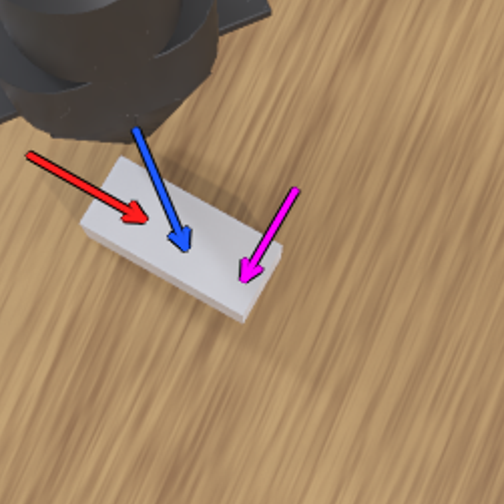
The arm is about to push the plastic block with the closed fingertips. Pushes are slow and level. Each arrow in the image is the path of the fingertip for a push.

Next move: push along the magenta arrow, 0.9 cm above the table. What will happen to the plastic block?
It slides, and turns clockwise by about 30° (seen from above).
